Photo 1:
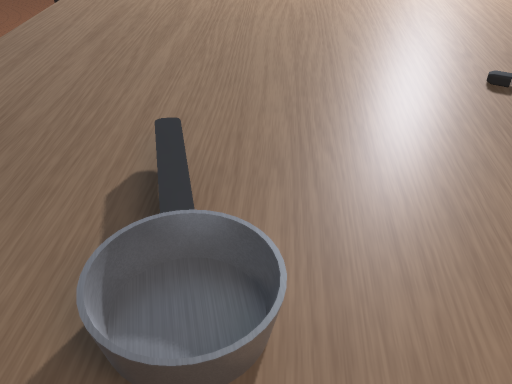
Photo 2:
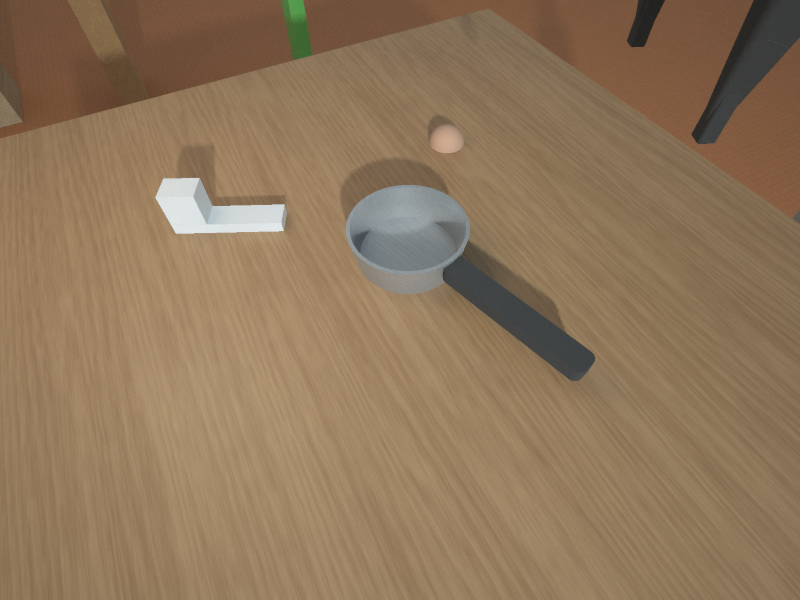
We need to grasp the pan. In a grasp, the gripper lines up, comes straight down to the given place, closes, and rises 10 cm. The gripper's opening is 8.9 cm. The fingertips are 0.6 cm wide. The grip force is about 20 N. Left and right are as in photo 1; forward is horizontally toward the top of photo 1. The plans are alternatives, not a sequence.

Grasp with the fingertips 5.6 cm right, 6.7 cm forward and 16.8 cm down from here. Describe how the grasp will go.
It slips out as the fingers close.

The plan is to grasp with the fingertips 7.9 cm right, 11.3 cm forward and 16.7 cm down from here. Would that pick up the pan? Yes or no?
No
